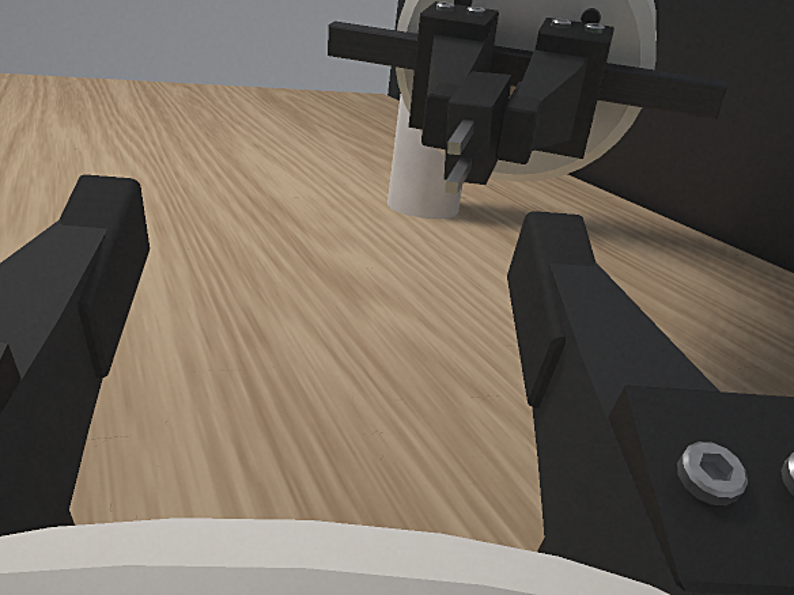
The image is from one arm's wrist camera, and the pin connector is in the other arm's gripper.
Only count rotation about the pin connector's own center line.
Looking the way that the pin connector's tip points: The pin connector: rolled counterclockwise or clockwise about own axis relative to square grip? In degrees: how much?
Clockwise, 4°
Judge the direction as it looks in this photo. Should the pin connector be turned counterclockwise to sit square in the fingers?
No
